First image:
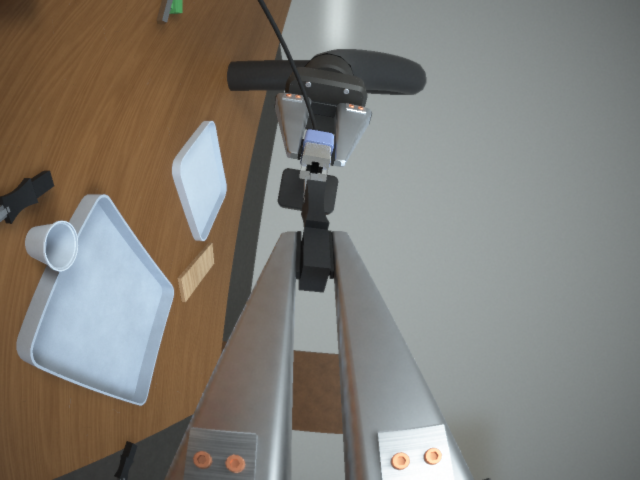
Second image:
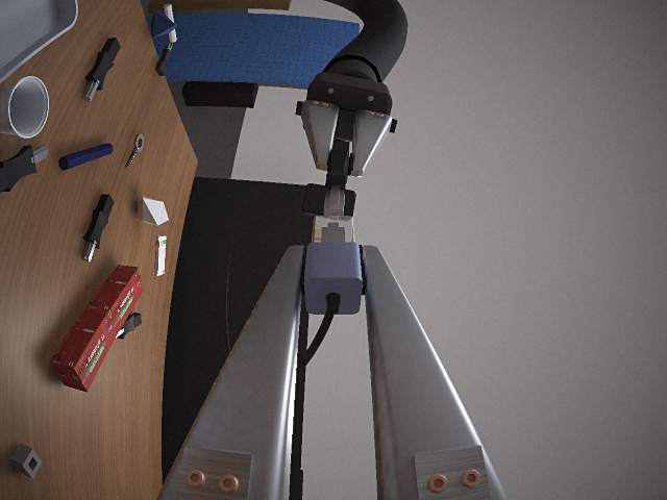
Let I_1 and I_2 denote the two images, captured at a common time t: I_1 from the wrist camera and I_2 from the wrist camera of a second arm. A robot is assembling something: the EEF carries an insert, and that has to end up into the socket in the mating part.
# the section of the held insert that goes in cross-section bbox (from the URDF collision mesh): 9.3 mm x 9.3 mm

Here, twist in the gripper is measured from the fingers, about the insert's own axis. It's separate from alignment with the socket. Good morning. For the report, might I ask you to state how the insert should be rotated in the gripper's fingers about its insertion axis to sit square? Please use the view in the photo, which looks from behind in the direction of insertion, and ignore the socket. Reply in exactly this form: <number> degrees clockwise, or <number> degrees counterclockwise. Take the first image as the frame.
10 degrees counterclockwise
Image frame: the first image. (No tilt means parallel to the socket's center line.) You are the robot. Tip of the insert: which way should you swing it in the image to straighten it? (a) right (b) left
a
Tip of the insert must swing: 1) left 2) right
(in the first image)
2
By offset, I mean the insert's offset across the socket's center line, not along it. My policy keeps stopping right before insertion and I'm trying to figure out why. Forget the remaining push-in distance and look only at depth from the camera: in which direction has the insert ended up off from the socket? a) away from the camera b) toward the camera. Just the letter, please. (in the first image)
b
